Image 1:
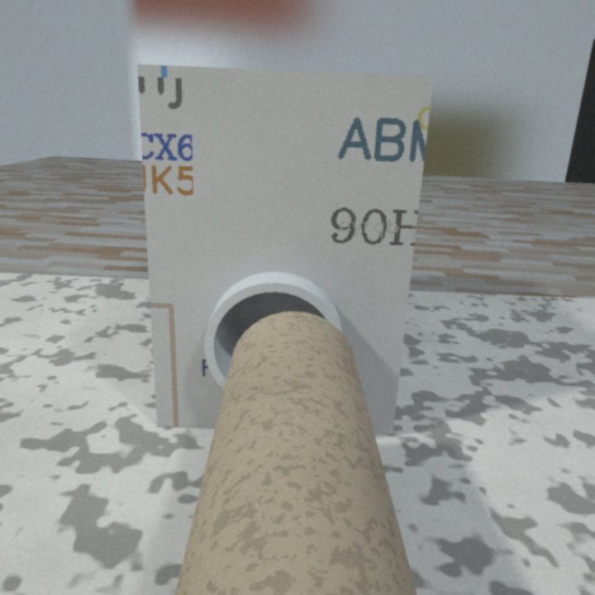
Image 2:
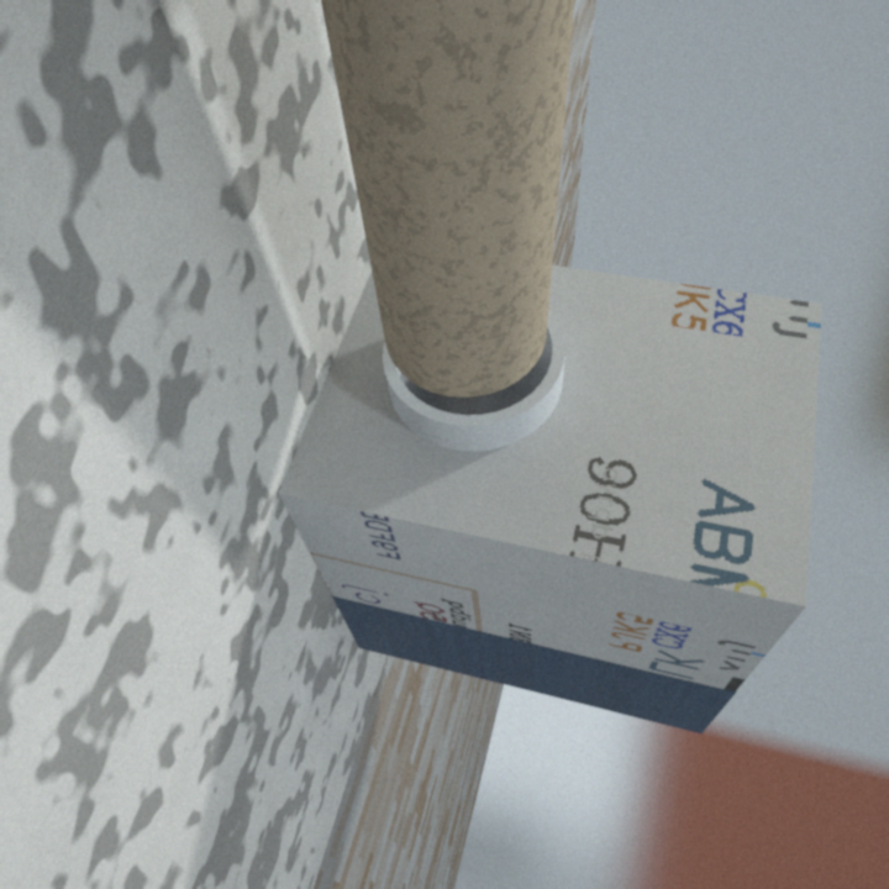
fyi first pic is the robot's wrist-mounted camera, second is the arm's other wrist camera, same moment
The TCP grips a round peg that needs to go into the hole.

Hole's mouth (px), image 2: x=473, y=349
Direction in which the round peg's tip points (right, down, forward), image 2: [0.05, 0.51, 0.86]
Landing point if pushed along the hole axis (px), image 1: x=293, y=348
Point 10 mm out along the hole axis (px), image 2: x=470, y=317
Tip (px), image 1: x=293, y=370
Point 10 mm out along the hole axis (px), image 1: x=272, y=366
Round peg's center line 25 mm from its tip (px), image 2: x=460, y=231
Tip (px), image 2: x=465, y=329
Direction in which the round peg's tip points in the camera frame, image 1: [-0.01, -0.31, 0.95]
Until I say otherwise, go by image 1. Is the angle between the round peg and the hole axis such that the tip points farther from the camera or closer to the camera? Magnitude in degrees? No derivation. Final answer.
2 degrees farther
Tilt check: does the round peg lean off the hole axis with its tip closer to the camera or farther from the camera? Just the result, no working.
Farther
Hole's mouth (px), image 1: x=274, y=349
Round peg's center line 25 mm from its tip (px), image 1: x=293, y=425
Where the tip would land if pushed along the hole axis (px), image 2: x=468, y=369
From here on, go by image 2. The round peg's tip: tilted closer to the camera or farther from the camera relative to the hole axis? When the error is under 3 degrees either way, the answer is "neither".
neither
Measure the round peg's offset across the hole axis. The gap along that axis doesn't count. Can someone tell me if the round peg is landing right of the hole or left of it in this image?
It's landing left of it.
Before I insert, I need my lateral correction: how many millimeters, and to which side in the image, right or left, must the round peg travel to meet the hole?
1.2 mm, right
